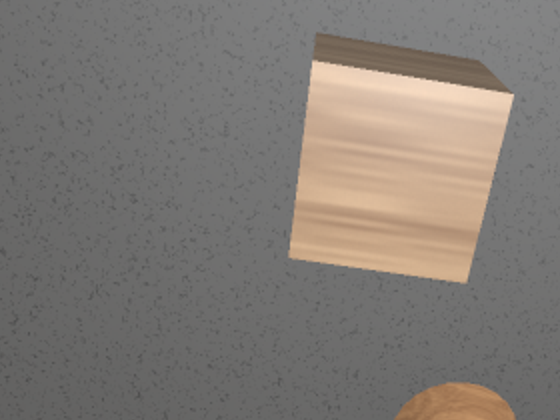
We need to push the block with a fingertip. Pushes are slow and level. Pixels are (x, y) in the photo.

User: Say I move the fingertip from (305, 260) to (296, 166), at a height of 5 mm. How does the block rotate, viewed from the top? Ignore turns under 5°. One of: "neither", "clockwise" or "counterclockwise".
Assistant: clockwise
